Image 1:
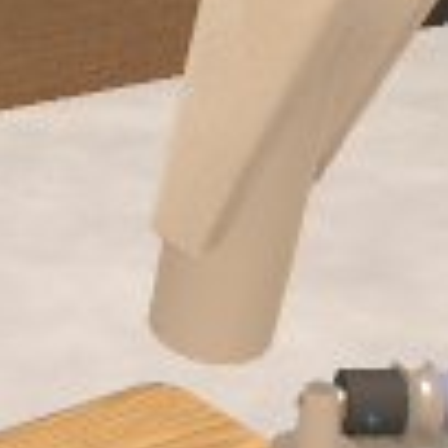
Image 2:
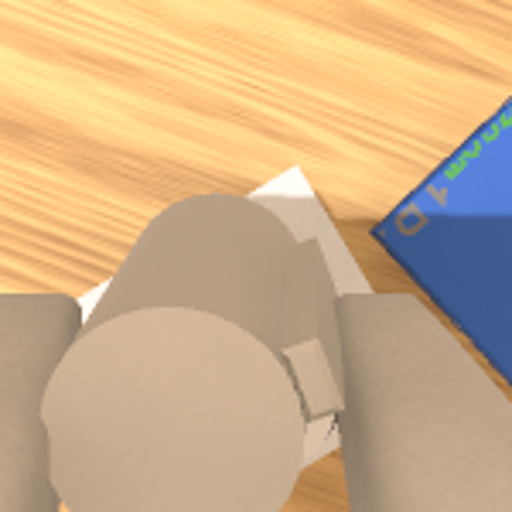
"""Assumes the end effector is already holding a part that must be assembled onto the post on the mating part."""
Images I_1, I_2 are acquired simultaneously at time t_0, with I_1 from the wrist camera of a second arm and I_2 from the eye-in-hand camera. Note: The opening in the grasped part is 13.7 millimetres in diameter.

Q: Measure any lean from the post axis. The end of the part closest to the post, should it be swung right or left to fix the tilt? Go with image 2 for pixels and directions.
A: It should be swung left.
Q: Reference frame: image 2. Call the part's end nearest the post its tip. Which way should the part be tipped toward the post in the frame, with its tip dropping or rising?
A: dropping
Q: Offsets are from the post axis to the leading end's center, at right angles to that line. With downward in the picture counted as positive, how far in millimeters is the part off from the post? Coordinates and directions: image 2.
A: -13.3 mm
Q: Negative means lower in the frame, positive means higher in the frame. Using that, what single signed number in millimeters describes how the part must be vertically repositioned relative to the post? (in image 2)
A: -13.3 mm
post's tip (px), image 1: (321, 387)
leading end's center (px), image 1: (210, 328)
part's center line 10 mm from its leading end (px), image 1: (224, 262)
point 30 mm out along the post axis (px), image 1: (344, 165)
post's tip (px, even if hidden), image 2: (281, 419)
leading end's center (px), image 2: (216, 282)
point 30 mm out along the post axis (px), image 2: (302, 472)
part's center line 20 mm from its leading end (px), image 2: (200, 338)
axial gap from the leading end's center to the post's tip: 7.1 mm
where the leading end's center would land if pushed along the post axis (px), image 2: (216, 279)
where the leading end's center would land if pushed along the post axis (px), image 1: (206, 377)
